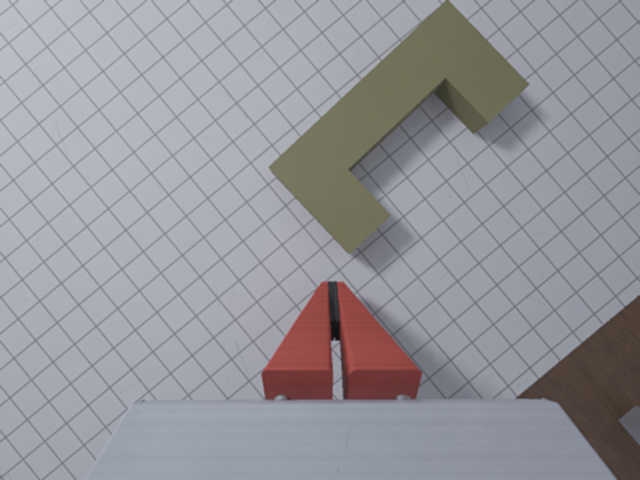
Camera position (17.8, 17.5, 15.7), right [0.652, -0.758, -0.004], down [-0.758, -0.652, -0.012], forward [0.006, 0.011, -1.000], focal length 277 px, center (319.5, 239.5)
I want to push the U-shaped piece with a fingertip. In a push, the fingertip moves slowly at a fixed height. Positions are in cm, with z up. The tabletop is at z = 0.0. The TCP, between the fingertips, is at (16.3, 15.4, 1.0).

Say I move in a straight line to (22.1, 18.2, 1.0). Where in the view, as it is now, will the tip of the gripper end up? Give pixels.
(364, 173)

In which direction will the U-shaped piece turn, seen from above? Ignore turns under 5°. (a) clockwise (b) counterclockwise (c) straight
c
